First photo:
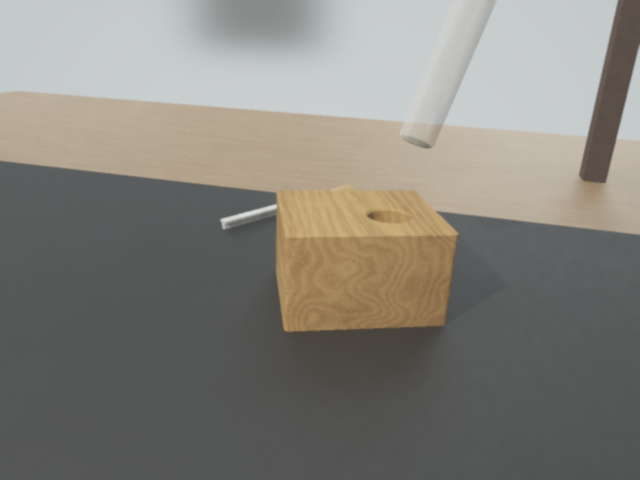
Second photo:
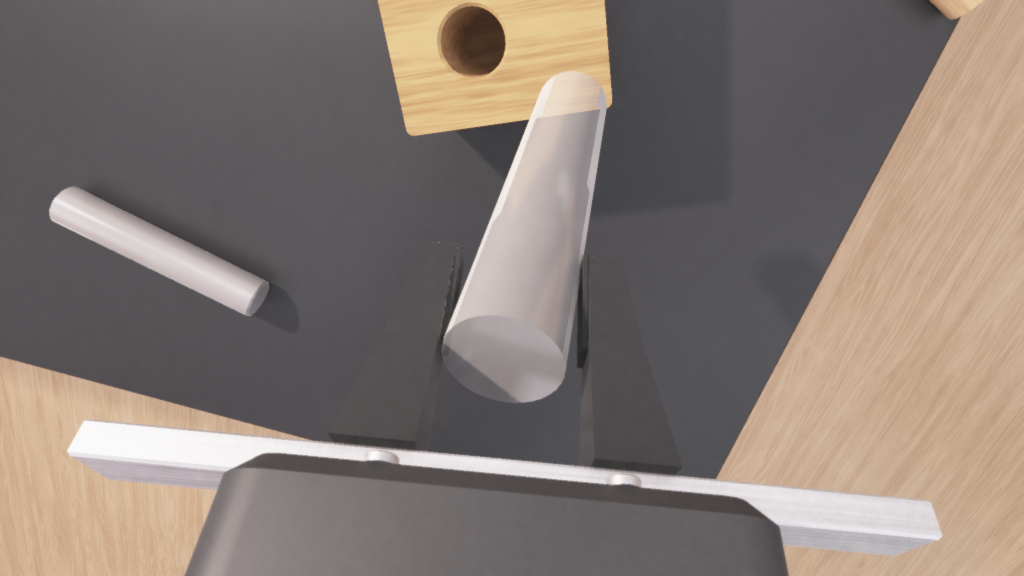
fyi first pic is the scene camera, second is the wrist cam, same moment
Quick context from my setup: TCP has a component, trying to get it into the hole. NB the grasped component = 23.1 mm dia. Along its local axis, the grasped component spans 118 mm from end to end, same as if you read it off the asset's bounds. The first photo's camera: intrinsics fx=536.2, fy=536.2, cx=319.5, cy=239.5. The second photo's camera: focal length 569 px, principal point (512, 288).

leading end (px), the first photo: (416, 141)
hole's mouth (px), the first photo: (389, 215)
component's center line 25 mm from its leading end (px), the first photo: (431, 104)
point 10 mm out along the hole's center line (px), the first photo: (390, 199)
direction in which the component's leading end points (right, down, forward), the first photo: [-0.31, 0.85, 0.43]
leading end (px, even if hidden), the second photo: (572, 104)
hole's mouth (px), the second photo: (472, 42)
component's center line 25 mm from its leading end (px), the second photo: (563, 137)
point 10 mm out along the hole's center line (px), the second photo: (467, 43)
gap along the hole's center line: 37 mm
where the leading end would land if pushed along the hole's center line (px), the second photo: (573, 93)
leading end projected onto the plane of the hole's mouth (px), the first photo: (410, 196)
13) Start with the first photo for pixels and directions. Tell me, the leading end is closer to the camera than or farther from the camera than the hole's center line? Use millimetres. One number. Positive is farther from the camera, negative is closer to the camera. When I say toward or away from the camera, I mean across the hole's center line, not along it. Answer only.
43
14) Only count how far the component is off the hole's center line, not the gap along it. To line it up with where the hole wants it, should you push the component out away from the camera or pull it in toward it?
Pull in
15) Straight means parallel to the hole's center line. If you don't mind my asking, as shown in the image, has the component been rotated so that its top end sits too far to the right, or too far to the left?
Its top end sits 16° too far to the right.
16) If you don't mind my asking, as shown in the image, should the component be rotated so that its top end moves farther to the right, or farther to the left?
Its top end should move 16° farther to the left.
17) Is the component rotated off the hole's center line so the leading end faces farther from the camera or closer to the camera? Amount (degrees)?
2° farther
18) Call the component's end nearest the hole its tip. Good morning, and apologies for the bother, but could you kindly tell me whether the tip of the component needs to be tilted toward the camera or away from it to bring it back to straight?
Toward
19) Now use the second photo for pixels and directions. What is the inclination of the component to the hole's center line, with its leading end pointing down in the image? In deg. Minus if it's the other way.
-16
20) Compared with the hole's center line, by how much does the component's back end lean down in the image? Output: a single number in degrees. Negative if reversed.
16
